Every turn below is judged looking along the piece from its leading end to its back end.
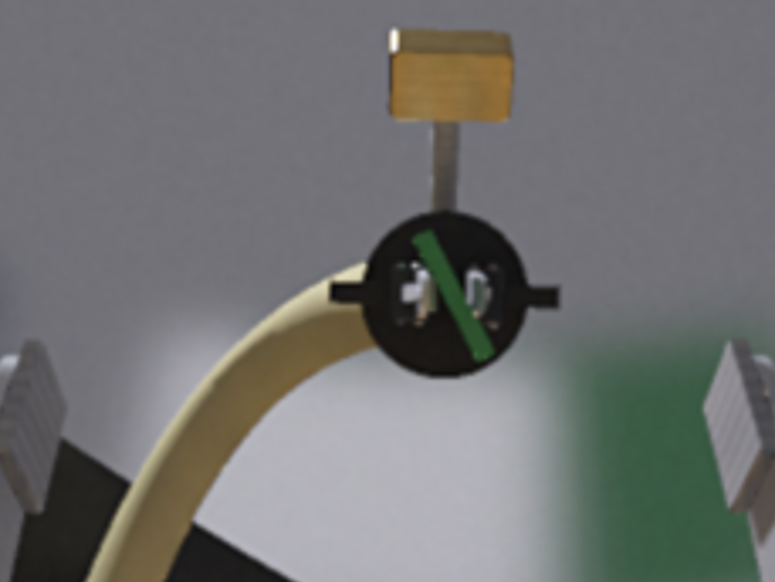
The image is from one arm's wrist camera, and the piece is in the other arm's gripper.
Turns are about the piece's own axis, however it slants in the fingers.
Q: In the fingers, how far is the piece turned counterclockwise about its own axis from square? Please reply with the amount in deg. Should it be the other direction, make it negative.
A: 29.0
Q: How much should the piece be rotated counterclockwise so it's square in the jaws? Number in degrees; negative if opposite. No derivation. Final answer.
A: -29.0
